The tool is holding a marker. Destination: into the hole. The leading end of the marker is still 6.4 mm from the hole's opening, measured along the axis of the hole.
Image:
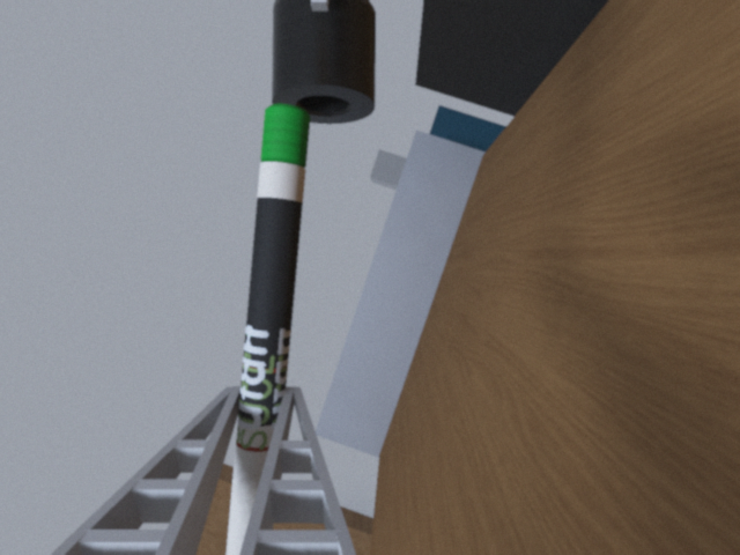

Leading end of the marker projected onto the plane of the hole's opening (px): (288, 85)

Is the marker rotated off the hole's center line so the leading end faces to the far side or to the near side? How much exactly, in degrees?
3 degrees to the near side

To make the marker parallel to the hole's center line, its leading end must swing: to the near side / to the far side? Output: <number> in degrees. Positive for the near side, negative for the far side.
-3

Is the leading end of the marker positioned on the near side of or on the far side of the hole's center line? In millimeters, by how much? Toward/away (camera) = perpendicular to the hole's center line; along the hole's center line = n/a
12.7 mm to the near side

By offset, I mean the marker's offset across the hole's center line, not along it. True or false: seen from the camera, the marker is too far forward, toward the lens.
True
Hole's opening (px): (323, 106)

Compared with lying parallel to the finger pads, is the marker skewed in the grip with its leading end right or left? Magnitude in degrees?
5 degrees right
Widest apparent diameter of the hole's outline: 50 px
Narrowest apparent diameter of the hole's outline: 19 px

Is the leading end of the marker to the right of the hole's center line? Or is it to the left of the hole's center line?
Left
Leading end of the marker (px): (288, 110)
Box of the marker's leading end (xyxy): [269, 103, 307, 116]
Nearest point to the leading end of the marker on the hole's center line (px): (323, 128)
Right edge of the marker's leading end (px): (307, 113)

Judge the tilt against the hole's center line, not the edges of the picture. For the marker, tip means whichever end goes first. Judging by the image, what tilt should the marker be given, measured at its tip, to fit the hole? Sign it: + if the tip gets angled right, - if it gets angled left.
-4°

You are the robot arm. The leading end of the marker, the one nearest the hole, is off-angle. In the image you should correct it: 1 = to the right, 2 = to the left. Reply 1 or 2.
2
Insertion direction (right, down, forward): [0.01, -1.00, 0.00]
